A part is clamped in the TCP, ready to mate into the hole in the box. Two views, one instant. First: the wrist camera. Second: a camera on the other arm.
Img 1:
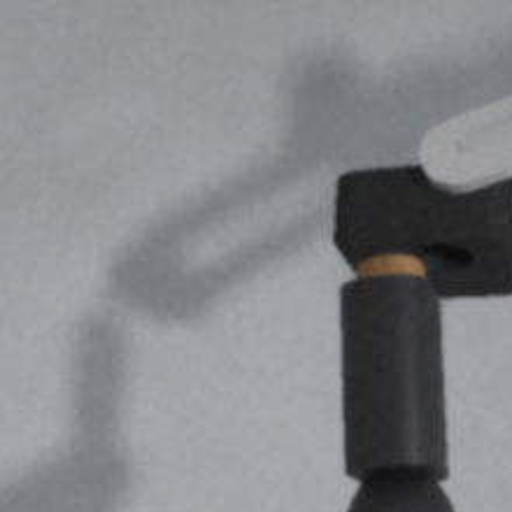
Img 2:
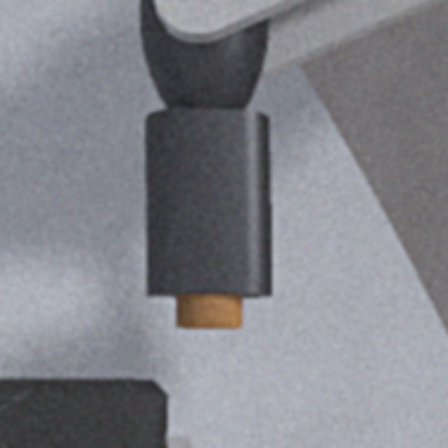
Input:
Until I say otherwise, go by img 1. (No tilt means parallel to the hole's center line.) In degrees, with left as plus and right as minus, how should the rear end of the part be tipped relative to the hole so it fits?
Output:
+4°

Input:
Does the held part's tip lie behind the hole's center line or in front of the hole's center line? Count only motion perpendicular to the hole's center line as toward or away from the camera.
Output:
in front

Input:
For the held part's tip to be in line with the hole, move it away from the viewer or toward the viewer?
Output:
away
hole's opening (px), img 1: (440, 257)
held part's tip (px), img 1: (390, 267)
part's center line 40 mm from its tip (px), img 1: (399, 489)
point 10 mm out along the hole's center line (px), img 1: (439, 304)
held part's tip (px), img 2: (209, 328)
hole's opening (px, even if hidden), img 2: (100, 380)
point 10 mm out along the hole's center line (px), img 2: (100, 322)
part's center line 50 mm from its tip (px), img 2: (205, 57)
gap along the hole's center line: 10 mm
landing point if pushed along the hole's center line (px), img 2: (209, 382)
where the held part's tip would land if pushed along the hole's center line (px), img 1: (392, 218)

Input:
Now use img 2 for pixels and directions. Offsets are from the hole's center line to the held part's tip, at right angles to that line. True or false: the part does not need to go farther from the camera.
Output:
True

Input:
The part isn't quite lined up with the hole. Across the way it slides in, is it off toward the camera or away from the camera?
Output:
away
